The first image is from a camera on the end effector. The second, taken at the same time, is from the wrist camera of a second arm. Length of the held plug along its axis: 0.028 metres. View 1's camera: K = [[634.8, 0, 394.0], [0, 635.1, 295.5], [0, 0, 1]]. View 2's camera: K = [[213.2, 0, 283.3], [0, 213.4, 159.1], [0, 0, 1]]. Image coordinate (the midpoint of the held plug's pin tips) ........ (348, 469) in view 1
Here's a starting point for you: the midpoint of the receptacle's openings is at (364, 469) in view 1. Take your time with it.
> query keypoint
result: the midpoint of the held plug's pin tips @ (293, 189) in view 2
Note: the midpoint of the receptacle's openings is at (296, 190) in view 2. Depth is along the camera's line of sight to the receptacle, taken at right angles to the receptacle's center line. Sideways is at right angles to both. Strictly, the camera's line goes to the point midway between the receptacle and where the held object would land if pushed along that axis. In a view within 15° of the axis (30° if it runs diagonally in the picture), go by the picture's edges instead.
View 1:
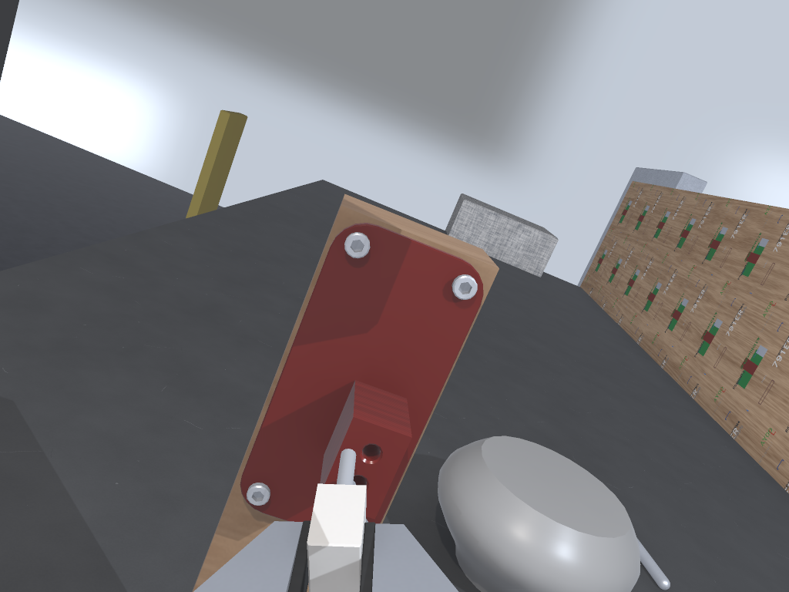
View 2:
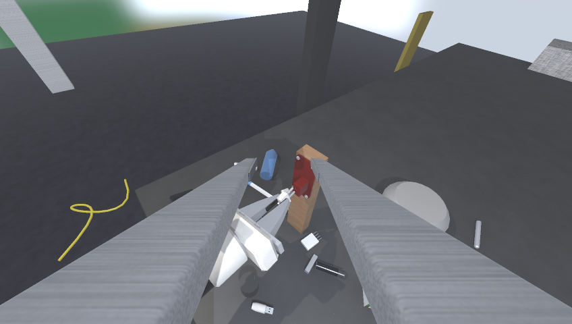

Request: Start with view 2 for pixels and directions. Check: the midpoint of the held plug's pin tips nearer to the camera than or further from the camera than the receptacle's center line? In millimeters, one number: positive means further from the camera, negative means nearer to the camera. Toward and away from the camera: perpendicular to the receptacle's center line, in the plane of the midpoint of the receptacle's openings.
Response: 1.4
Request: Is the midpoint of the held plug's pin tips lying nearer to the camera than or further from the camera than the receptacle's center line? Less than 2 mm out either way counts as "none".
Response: none
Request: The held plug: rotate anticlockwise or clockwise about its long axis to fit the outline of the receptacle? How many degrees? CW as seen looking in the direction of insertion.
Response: Clockwise, 21°
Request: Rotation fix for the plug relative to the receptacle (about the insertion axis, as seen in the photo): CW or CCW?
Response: CW
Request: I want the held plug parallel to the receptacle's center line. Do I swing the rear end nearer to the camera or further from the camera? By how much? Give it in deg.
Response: Nearer, 9°
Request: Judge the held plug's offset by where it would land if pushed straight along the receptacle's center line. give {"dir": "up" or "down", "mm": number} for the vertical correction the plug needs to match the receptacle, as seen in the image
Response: {"dir": "down", "mm": 3.2}
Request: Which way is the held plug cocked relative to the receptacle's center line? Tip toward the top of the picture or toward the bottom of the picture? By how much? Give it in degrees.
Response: Up, 4°
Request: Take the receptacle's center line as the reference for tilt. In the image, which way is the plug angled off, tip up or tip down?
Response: Tip up
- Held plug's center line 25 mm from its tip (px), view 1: (336, 566)
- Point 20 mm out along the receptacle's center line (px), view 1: (363, 527)
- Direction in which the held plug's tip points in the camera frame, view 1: [0.02, -0.43, 0.90]
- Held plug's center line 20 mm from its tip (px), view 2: (284, 199)
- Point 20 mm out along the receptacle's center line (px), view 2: (287, 198)
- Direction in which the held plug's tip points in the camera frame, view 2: [0.67, -0.61, 0.41]
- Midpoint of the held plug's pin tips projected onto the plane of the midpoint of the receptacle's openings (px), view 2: (294, 189)
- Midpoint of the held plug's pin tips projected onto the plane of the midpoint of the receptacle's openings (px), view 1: (348, 464)
